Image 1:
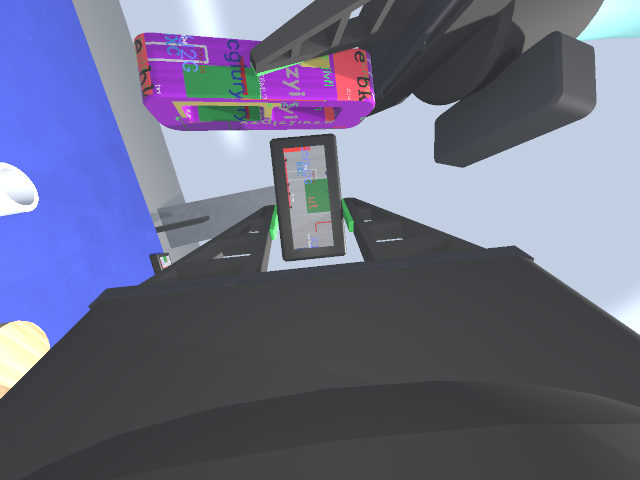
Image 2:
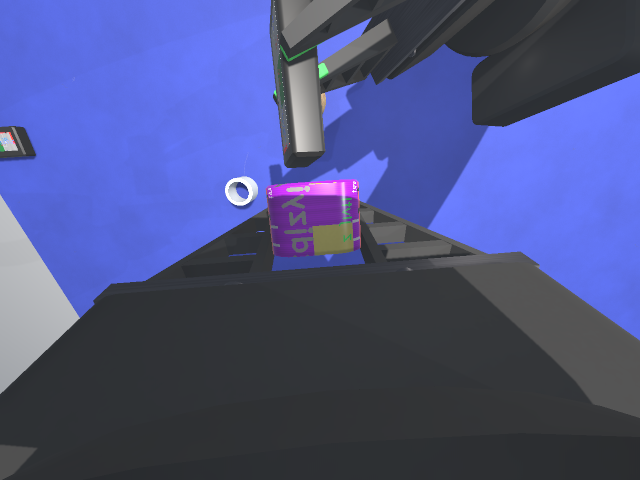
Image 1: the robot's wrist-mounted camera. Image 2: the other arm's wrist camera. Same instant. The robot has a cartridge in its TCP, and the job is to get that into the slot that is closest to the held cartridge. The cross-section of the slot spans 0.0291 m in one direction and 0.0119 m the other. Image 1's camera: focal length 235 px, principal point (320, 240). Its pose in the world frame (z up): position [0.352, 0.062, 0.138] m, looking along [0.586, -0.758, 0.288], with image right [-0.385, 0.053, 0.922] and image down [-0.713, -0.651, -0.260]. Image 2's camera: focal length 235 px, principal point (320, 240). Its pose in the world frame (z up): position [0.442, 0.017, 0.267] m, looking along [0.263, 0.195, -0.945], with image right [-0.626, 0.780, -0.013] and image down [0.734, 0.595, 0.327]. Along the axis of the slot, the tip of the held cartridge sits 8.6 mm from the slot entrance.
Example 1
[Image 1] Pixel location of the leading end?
(302, 139)
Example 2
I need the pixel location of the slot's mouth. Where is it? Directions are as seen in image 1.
(306, 114)
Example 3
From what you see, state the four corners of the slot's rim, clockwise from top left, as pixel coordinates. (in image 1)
(272, 106), (343, 107), (334, 120), (271, 121)
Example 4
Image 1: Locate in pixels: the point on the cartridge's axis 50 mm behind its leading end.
(314, 251)
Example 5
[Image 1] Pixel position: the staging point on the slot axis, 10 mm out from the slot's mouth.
(309, 138)
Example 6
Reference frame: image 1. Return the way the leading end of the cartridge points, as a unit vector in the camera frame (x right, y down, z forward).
[-0.10, -0.99, -0.06]
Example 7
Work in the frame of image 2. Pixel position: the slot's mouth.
(317, 185)
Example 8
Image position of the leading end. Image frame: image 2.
(302, 162)
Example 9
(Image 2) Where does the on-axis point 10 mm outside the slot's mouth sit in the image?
(315, 157)
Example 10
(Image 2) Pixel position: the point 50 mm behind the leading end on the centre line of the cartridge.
(287, 11)
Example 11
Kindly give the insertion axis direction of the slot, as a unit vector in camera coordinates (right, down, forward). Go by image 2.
[0.07, 0.98, 0.20]
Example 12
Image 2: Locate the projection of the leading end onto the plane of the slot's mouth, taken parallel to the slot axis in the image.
(304, 186)
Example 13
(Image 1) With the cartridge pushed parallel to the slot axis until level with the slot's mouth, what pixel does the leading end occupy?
(300, 119)
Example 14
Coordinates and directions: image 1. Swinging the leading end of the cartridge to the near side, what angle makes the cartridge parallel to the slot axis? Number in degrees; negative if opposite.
-1
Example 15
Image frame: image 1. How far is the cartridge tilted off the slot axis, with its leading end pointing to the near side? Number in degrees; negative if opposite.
1
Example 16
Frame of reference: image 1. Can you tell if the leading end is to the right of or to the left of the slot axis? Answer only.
left
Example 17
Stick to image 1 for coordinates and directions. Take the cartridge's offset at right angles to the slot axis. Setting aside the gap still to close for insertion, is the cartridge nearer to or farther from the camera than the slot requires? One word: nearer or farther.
farther
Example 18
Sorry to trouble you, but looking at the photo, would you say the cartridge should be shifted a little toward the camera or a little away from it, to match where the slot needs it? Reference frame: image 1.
toward
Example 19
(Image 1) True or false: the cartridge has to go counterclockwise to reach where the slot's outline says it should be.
False.
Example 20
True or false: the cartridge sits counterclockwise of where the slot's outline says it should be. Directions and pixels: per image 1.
True.
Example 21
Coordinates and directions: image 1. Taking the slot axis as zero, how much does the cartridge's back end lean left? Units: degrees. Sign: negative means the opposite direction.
1
